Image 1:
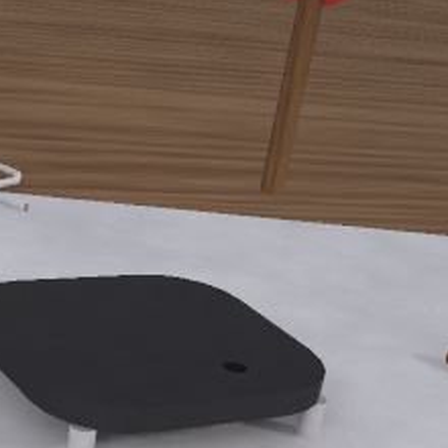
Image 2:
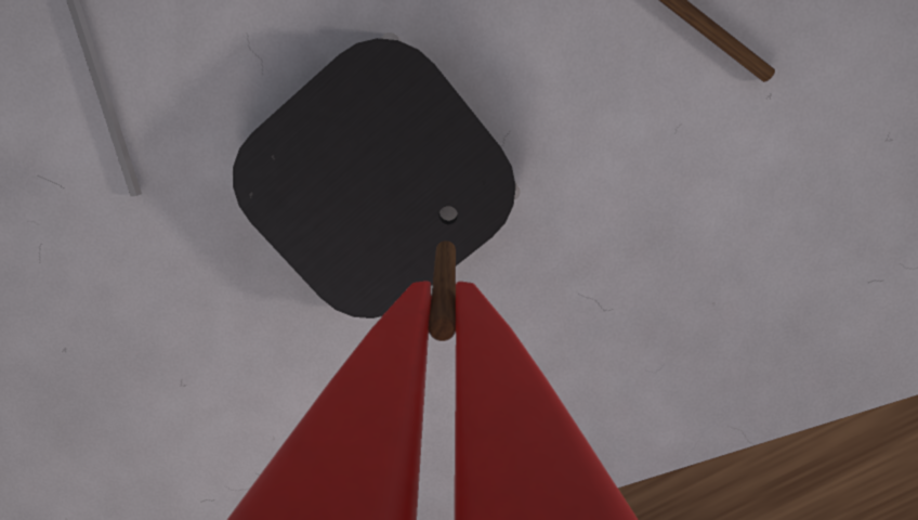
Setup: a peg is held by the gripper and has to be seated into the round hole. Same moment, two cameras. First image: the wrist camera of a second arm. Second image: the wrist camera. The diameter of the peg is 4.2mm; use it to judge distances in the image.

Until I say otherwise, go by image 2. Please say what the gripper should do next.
It's lined up and straight, so push it straight in.
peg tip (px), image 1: [270, 191]
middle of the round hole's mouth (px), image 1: [235, 367]
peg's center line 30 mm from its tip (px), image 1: [307, 18]
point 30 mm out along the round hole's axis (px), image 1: [265, 218]
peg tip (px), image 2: [445, 249]
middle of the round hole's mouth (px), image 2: [448, 215]
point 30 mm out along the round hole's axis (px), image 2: [446, 243]
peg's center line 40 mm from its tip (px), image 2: [442, 315]
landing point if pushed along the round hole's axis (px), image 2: [448, 215]
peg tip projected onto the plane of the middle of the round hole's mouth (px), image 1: [235, 367]

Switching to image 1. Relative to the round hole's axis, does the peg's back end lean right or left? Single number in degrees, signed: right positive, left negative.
0
